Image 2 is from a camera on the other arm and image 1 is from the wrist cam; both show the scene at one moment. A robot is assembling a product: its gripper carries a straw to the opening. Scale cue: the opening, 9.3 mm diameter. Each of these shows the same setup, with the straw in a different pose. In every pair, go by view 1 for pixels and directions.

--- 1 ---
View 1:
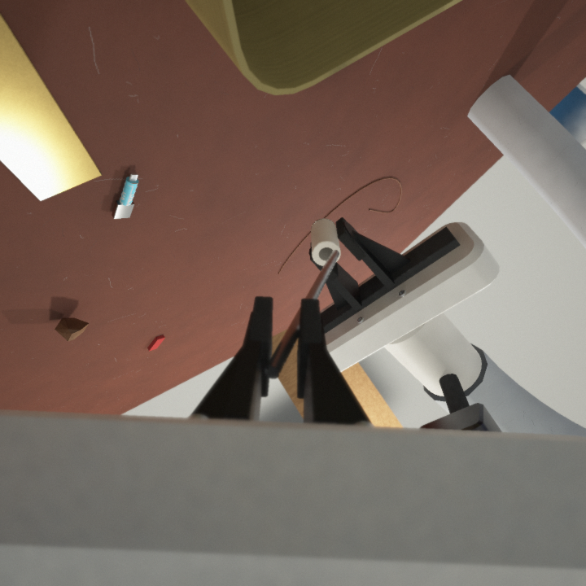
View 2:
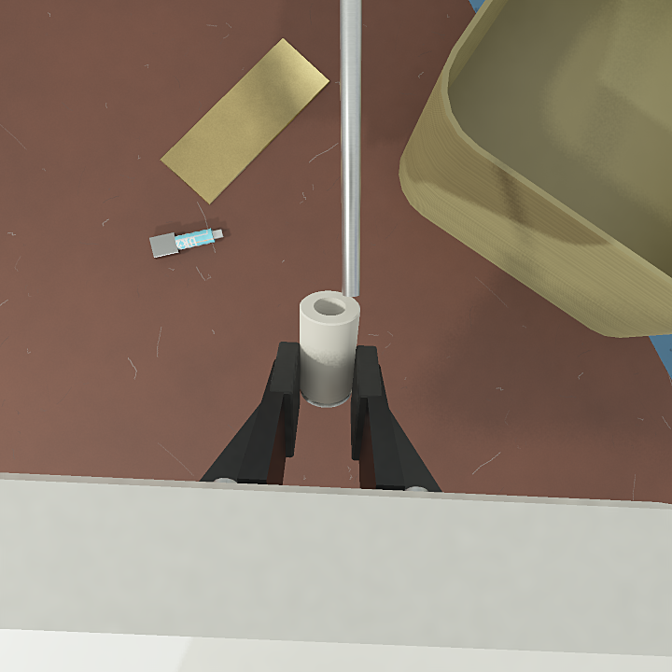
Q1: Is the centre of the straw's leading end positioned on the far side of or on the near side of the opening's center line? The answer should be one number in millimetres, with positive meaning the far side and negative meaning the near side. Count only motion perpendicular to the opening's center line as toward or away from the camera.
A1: -2

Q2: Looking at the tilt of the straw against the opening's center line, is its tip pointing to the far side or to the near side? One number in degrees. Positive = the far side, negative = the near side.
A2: 13
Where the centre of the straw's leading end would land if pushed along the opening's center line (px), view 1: (334, 249)
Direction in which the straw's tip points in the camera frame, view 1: [0.28, -0.41, 0.87]

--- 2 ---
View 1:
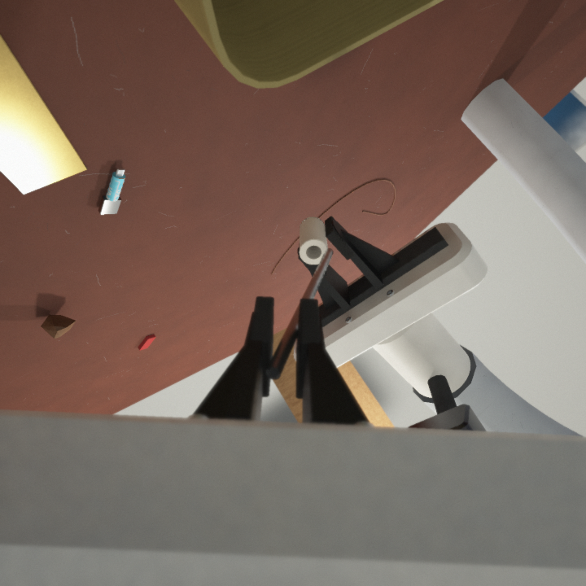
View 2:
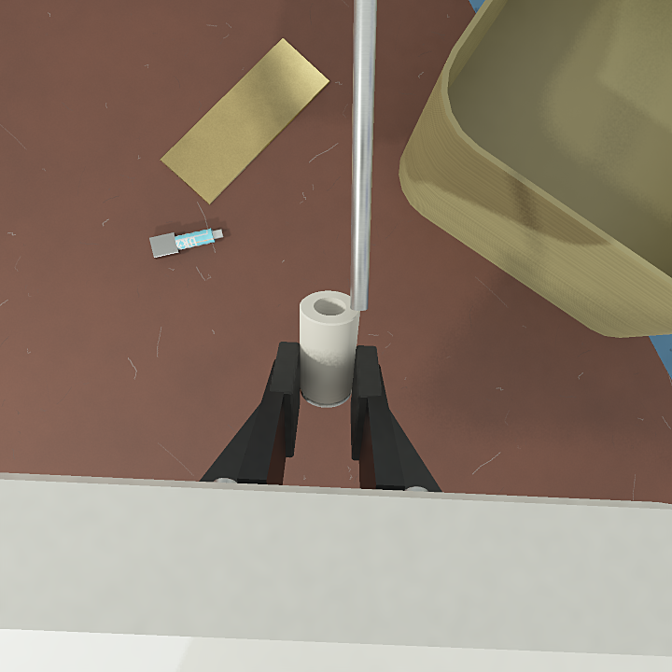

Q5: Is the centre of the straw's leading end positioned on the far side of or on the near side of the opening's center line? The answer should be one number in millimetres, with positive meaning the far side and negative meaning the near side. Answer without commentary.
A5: -1

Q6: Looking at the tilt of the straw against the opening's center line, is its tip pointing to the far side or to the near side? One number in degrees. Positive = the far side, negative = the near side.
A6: 11
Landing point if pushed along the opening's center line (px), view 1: (328, 249)
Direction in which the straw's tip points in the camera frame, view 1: [0.24, -0.42, 0.87]

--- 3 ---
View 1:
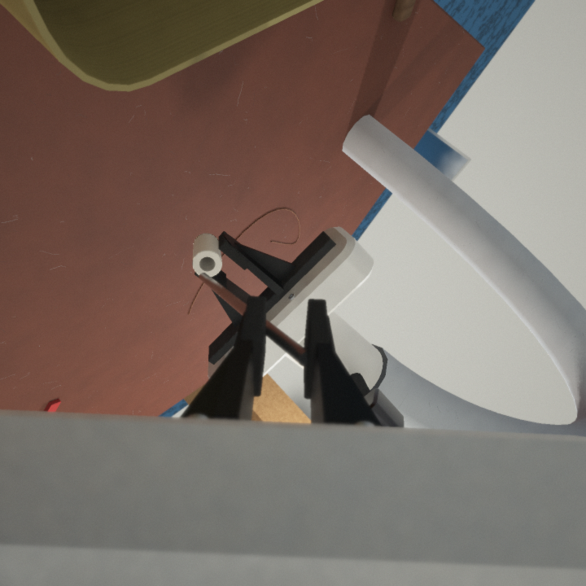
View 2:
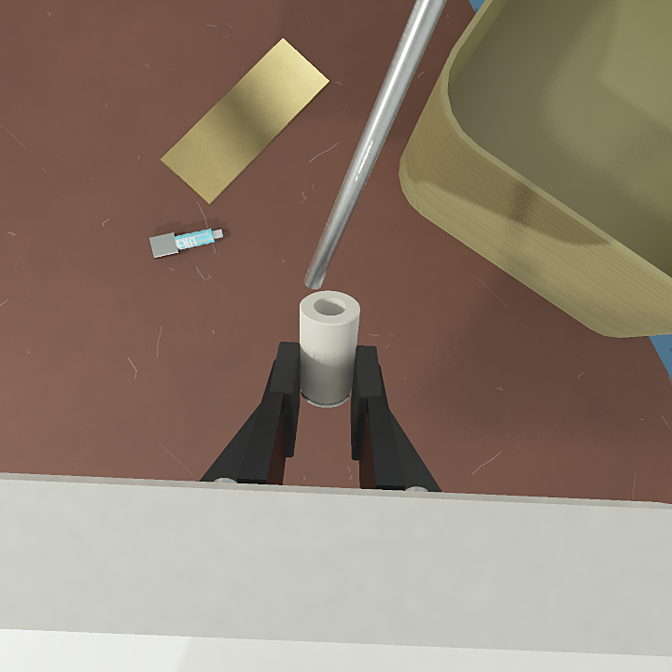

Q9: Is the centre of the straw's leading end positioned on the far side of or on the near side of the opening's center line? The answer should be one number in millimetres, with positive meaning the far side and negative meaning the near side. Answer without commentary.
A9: 5

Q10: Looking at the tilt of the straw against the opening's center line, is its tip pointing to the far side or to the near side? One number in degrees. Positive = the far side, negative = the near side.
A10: 11
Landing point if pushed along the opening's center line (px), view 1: (203, 271)
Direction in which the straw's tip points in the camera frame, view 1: [-0.47, -0.26, 0.84]

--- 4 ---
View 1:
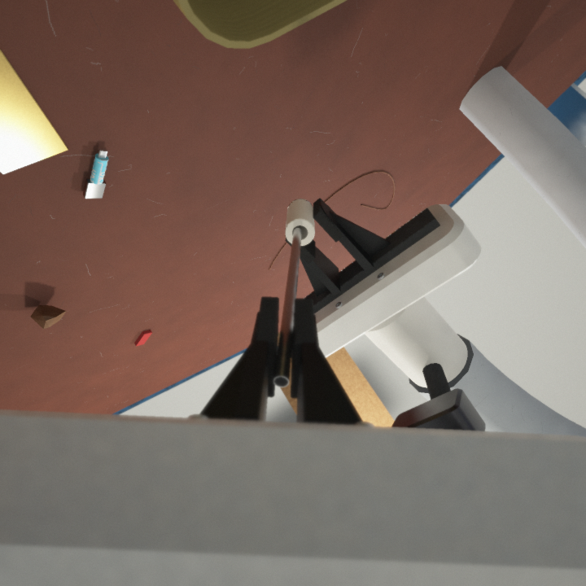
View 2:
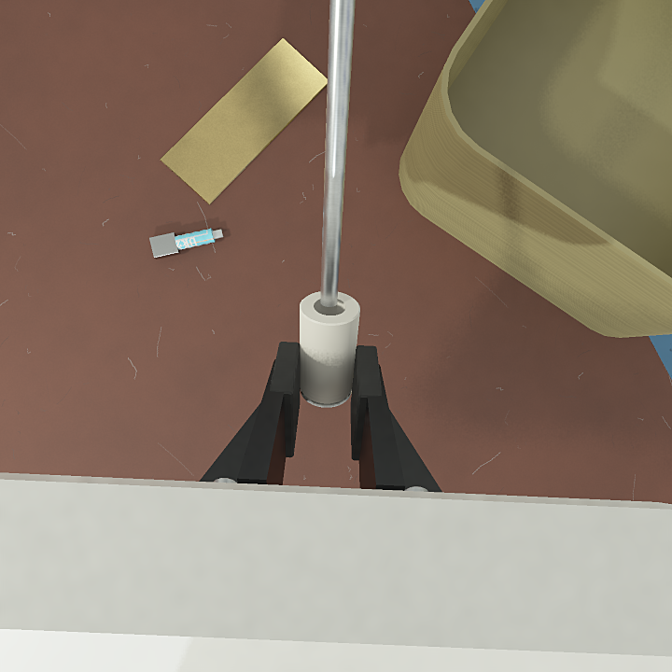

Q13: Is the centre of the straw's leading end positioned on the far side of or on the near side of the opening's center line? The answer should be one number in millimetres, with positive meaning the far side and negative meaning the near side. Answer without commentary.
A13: -1

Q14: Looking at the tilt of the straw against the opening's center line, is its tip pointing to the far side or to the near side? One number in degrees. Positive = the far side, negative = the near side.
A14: 2
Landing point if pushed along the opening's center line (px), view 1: (297, 231)
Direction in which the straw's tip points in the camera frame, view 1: [0.06, -0.55, 0.84]

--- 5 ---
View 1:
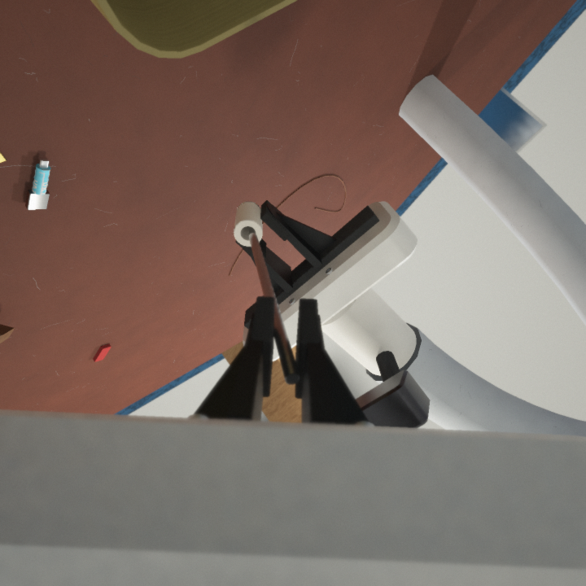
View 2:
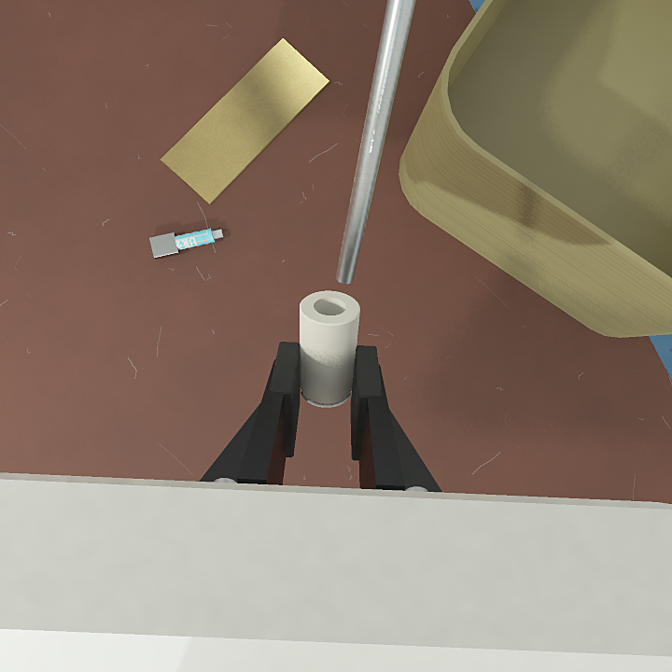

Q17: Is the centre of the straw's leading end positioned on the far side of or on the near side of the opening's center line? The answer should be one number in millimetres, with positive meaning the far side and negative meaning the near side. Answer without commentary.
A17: -2

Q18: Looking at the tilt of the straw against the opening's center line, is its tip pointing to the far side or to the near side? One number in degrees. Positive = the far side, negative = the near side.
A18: 3
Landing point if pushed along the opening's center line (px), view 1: (253, 230)
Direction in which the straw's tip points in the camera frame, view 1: [-0.19, -0.51, 0.84]

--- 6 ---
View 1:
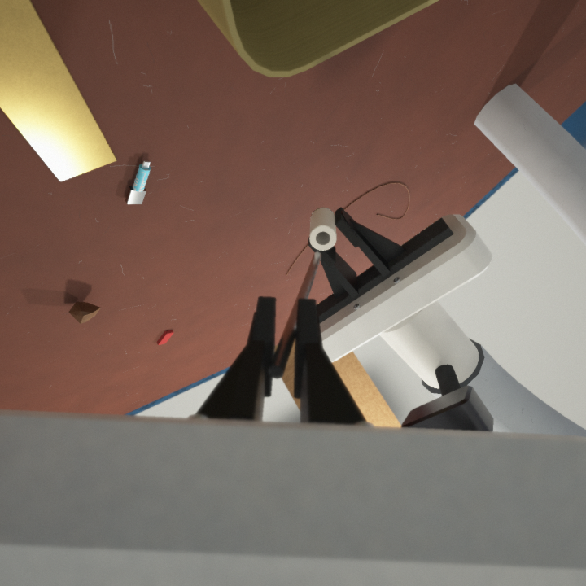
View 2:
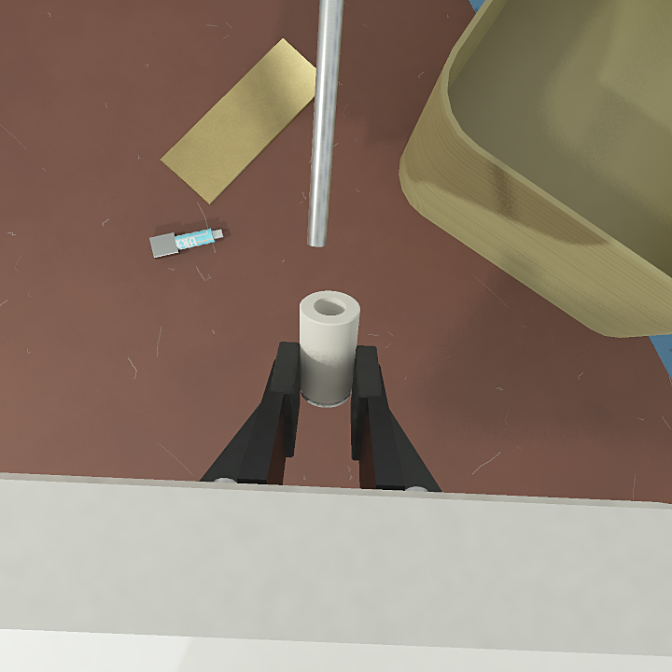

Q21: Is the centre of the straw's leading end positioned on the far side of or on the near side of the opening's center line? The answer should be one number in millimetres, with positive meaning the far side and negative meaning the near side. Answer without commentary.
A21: 3

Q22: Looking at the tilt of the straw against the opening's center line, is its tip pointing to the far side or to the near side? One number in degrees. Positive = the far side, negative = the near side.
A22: 10
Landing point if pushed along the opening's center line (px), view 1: (317, 242)
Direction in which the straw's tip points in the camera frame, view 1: [0.18, -0.40, 0.90]
